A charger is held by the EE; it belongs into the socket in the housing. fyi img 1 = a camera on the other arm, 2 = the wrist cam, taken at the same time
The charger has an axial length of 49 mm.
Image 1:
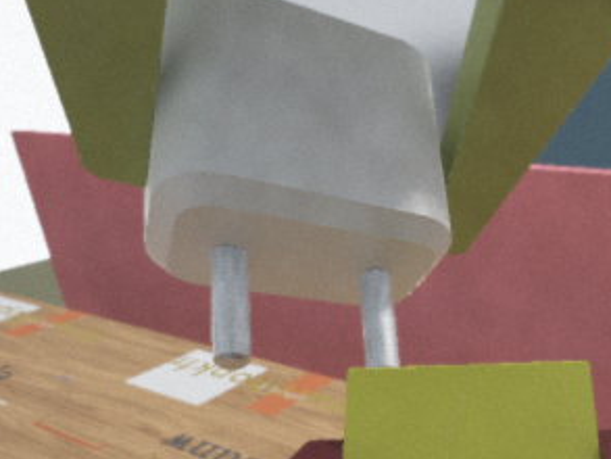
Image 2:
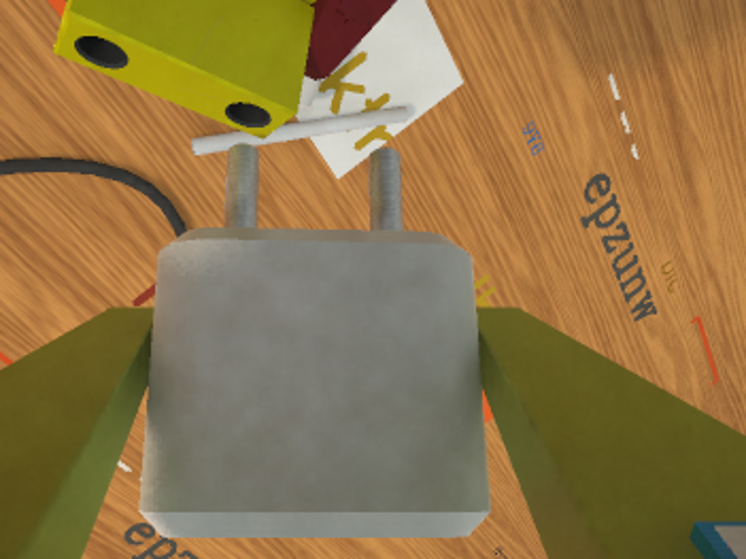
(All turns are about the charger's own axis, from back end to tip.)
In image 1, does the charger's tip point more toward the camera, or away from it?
Toward
